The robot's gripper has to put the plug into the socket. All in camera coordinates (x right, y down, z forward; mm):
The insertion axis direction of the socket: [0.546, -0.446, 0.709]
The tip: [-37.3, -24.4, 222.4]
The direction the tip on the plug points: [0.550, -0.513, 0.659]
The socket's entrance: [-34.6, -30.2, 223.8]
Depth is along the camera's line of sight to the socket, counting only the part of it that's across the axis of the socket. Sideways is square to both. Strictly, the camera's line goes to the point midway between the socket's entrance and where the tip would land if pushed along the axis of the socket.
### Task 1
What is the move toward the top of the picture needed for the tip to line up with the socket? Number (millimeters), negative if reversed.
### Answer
3.5
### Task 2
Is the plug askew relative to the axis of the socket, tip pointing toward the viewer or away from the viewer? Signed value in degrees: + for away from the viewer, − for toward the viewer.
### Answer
-3
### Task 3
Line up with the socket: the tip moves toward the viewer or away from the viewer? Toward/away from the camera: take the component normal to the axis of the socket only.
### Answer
toward
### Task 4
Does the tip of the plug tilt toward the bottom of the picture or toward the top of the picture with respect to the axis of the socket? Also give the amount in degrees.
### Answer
up, 4°
